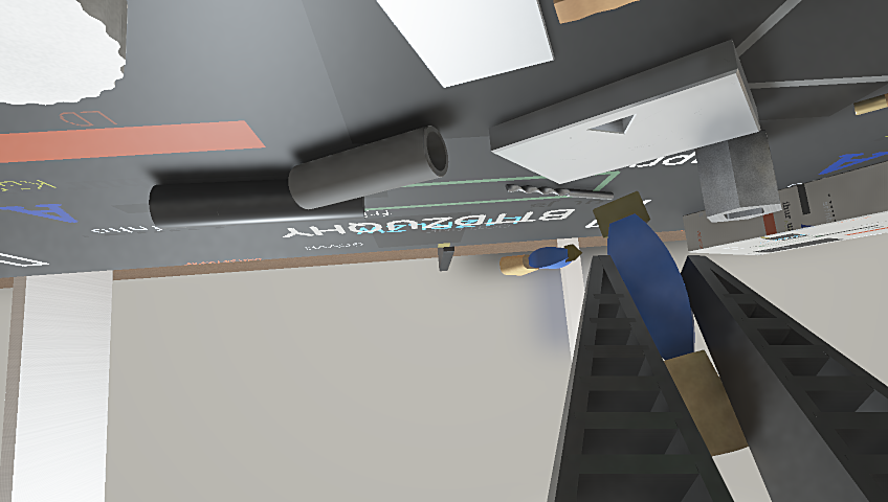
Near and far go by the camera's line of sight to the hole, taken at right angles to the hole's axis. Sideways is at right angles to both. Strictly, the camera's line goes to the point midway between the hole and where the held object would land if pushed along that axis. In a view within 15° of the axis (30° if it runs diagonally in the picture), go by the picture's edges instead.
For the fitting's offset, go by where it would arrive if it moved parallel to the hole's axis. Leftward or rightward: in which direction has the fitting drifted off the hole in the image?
Leftward
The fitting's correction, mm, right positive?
3 mm
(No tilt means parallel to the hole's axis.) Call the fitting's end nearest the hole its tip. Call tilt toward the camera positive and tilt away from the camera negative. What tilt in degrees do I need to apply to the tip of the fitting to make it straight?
+4°
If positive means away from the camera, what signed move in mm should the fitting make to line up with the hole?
+4 mm
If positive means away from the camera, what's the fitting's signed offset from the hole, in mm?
-4 mm
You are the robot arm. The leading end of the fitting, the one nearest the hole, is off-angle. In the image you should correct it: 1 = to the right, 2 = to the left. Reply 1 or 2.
1
